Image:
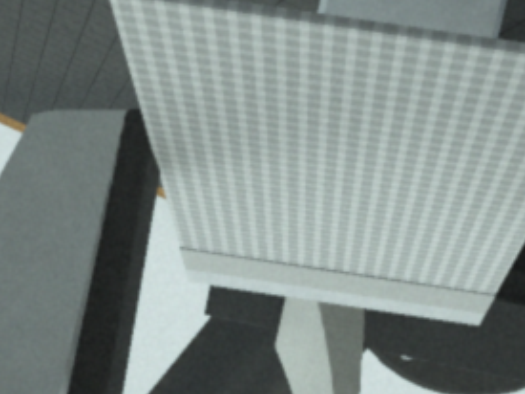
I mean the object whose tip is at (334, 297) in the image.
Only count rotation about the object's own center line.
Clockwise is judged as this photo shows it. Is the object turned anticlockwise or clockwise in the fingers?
Clockwise
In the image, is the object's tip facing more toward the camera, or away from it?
Away
